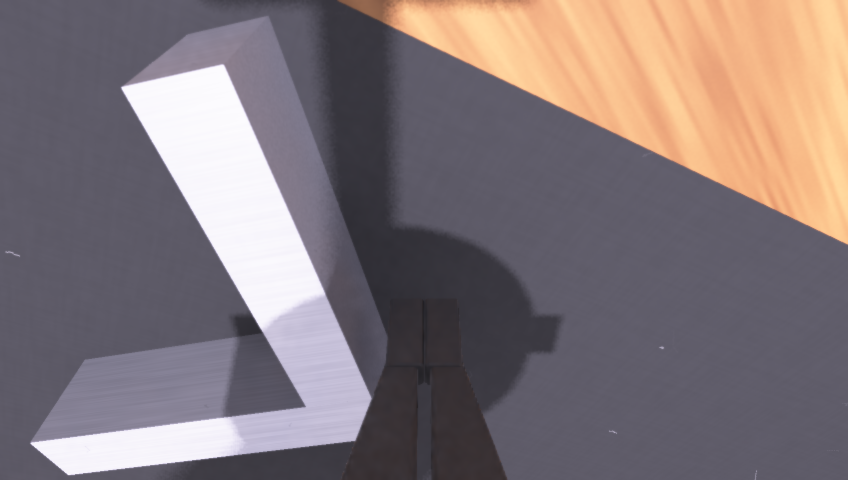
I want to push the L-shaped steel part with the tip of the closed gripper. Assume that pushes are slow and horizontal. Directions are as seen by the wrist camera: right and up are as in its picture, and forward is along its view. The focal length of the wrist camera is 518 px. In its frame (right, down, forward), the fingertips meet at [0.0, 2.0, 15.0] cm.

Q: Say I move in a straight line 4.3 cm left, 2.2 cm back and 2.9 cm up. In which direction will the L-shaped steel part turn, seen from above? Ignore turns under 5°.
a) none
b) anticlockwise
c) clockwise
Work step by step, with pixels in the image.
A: The push goes from [424, 308] to [249, 200].
In the image, it goes mostly left.
The center of mass is at [250, 331].
The push's line passes above the center of mass.
Pushing left, above the center of mass, turns it counterclockwise.
Answer: b

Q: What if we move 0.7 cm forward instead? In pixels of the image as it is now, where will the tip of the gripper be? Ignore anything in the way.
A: [424, 305]

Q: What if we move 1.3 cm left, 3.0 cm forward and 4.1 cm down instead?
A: [387, 415]
